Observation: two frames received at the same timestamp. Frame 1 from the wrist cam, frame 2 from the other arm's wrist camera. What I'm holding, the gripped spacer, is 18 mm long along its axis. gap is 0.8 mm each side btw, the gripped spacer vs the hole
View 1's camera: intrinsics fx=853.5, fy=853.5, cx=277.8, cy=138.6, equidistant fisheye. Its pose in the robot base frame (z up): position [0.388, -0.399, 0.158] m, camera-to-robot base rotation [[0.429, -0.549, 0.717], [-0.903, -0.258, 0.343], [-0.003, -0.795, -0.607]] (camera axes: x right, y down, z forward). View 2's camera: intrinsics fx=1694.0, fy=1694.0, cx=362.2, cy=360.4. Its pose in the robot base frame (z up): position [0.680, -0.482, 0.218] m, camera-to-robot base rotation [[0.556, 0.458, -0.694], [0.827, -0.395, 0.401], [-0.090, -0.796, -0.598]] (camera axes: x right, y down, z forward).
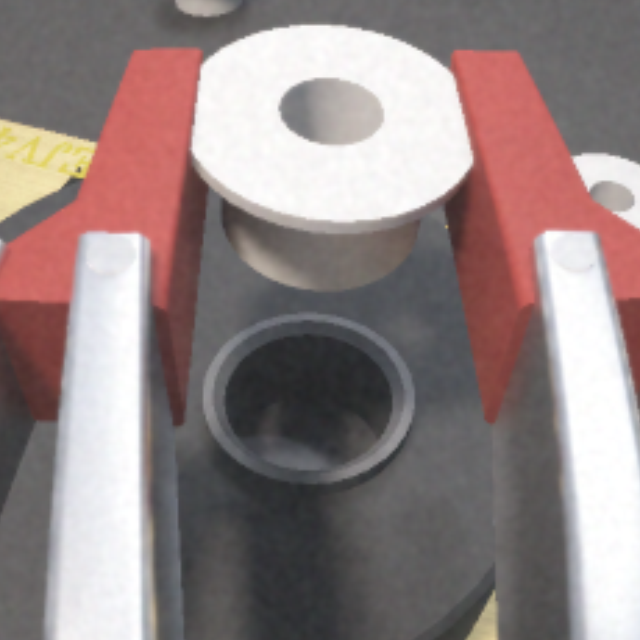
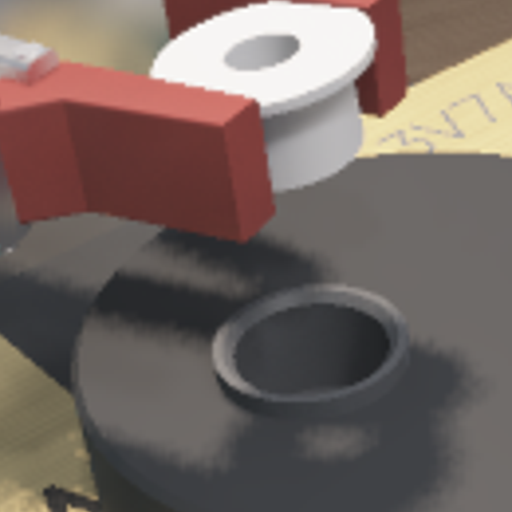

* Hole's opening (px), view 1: (308, 392)
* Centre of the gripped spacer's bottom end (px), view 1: (320, 212)
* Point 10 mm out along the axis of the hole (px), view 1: (310, 355)
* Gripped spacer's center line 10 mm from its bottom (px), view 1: (326, 157)
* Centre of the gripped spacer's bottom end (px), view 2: (285, 148)
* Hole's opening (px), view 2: (310, 341)
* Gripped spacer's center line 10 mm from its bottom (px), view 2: (272, 94)
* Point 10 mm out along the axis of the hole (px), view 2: (303, 294)
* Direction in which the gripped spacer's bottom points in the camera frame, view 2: [0.18, 0.79, 0.59]
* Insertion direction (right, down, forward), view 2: [0.09, 0.80, 0.60]
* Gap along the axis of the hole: 39.6 mm
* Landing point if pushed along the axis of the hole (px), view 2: (311, 344)
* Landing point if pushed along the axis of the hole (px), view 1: (312, 388)
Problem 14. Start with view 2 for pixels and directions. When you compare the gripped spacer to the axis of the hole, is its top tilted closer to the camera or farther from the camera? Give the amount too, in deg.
1° farther
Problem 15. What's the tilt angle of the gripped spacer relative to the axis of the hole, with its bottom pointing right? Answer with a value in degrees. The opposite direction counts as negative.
5
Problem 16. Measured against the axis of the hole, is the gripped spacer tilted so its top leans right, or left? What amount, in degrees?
5° left
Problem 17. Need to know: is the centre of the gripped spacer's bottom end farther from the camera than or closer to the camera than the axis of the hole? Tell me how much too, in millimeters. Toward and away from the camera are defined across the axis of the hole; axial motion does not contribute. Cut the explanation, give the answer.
1.0 mm closer
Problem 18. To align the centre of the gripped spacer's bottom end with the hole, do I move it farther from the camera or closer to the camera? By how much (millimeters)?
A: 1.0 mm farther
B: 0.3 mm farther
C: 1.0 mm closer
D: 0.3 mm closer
A
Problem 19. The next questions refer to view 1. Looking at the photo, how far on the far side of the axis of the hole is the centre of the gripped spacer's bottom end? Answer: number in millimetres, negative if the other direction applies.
0.8
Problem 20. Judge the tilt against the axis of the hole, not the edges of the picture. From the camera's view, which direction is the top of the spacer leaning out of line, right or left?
Right
